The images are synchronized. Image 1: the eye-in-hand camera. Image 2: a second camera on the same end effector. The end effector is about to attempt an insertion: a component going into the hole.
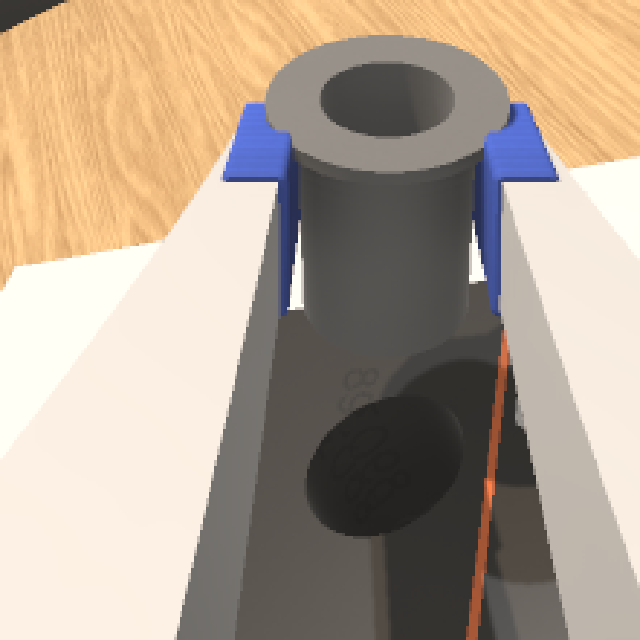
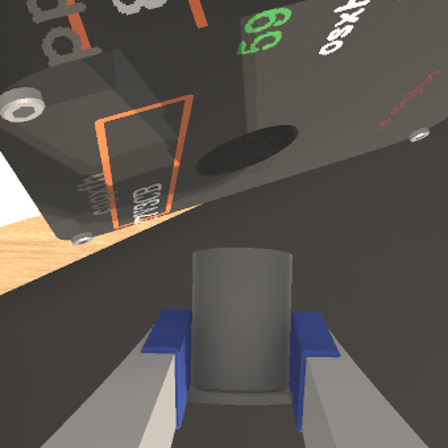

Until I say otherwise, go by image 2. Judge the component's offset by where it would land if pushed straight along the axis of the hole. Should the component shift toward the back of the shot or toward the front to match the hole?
Toward the front
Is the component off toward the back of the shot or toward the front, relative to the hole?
Toward the back
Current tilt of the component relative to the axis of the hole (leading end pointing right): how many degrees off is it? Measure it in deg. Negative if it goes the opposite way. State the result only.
+20
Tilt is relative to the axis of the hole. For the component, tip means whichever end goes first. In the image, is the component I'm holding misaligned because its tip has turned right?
Yes
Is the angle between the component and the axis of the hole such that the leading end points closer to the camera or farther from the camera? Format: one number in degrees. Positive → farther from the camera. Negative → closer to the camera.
+2
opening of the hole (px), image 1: (383, 462)
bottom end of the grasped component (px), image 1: (385, 297)
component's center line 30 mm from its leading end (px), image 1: (387, 122)
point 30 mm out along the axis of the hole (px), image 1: (305, 309)
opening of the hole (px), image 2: (246, 152)
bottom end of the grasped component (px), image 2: (242, 255)
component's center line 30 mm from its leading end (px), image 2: (239, 381)
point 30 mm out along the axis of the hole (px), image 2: (291, 283)
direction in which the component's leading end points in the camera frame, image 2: [0.02, -1.00, -0.05]
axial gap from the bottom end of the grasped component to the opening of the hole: 19.4 mm
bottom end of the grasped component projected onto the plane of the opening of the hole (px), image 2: (215, 176)
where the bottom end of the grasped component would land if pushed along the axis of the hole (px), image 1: (431, 392)
